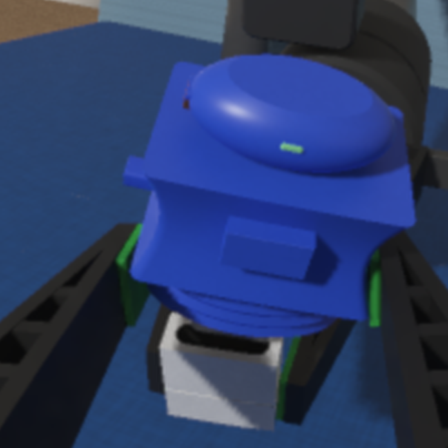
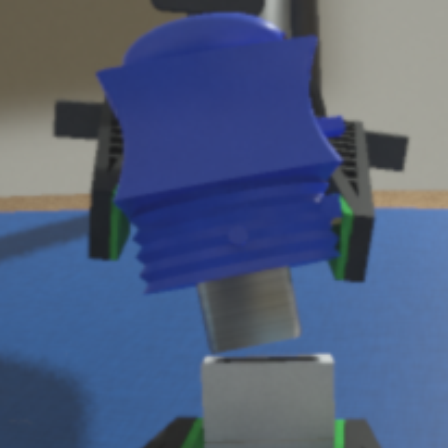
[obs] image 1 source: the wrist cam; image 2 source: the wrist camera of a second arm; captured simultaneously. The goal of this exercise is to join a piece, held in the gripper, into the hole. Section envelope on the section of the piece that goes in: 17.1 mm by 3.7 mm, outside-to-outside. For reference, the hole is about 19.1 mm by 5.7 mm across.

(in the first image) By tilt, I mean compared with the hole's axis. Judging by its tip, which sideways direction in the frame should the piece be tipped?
Right

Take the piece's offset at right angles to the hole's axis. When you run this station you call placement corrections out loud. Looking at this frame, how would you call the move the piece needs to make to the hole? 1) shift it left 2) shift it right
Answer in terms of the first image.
1

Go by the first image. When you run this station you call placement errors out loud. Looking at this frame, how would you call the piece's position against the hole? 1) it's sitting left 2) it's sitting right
2

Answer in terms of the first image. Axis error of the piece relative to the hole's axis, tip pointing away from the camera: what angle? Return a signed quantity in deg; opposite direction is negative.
6

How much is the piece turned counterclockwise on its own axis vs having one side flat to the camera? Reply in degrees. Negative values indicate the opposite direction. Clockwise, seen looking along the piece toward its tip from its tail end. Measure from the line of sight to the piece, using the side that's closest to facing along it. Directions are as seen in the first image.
7

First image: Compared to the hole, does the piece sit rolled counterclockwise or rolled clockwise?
Counterclockwise

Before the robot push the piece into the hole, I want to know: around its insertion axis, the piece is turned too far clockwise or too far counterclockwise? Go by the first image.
Too far counterclockwise

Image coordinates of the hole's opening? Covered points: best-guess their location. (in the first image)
[222, 339]

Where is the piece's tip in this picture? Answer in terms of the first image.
[232, 329]

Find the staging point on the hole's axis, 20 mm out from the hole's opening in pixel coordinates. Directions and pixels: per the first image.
[220, 268]

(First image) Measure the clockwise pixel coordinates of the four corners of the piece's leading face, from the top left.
[192, 314], [272, 329], [271, 343], [190, 328]

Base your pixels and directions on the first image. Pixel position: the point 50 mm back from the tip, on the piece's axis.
[285, 137]

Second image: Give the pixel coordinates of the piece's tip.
[256, 345]

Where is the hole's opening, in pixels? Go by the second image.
[267, 359]

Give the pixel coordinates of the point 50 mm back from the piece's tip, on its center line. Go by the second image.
[207, 77]

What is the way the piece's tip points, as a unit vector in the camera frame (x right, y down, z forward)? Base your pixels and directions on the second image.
[0.20, 0.98, -0.02]

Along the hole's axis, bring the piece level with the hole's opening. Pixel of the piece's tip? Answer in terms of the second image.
[257, 360]

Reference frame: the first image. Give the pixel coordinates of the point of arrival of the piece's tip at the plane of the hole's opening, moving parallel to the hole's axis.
[232, 338]
